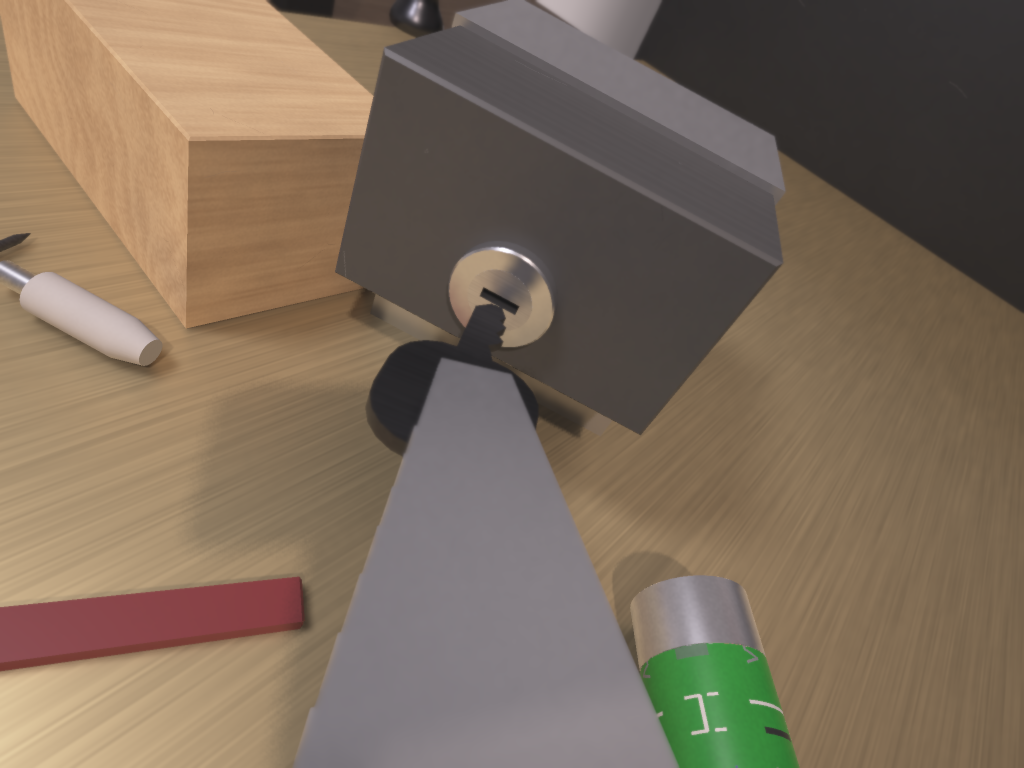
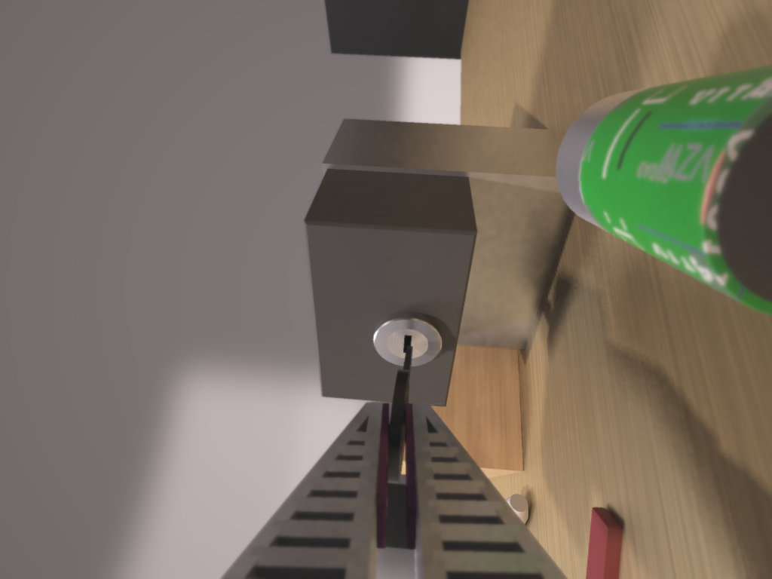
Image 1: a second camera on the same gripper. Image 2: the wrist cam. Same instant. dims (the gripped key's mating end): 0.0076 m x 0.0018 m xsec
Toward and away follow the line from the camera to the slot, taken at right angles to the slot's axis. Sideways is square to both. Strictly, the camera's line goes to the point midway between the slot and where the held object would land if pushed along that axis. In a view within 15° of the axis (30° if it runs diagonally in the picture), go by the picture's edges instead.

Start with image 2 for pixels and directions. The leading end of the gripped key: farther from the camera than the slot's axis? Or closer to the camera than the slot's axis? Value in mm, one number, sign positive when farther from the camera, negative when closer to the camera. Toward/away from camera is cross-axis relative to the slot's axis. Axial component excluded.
0

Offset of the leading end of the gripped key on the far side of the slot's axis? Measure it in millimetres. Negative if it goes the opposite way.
0

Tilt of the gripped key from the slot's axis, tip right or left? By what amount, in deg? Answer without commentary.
Right, 3 degrees

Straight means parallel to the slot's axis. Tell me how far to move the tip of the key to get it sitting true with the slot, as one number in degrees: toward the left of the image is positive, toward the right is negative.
3°

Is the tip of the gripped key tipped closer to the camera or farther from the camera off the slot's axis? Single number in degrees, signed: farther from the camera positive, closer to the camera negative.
6

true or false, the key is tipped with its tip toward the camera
false

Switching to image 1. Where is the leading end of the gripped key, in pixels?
(495,309)

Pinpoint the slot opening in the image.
(499,301)

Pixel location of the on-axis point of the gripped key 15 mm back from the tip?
(479,350)

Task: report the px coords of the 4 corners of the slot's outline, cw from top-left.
(483,286), (519,306), (515,315), (479,296)

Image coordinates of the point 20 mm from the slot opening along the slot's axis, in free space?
(463,354)

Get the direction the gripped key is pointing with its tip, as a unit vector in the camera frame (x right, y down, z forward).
[0.17, -0.58, 0.80]

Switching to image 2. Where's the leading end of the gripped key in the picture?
(409,348)

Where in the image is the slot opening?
(407,344)

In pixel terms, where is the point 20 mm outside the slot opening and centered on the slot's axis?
(404,393)

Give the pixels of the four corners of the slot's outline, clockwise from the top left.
(404,334), (411,335), (410,353), (403,352)

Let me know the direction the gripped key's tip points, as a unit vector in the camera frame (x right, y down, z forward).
[0.13, -0.52, 0.84]

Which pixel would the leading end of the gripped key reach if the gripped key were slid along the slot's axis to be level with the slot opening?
(410,344)

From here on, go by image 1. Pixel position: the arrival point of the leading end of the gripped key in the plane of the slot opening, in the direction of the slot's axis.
(498,304)
